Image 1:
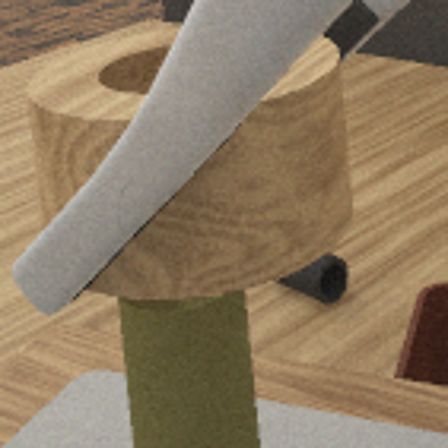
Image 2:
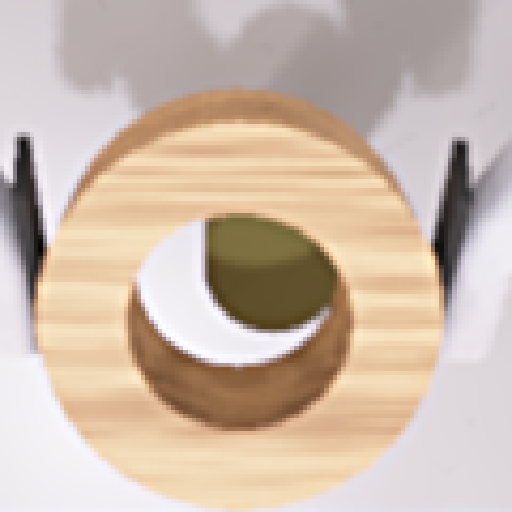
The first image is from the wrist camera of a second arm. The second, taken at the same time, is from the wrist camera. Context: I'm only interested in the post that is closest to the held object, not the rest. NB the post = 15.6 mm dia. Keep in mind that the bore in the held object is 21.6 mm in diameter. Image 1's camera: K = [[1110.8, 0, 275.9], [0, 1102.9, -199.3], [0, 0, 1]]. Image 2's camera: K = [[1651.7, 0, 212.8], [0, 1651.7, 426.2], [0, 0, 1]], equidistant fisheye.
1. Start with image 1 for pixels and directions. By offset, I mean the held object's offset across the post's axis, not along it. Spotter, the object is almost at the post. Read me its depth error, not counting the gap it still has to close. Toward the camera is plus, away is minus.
-2.6 mm
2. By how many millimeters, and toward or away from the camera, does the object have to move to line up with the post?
2.6 mm toward the camera.
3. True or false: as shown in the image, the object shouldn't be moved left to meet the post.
False
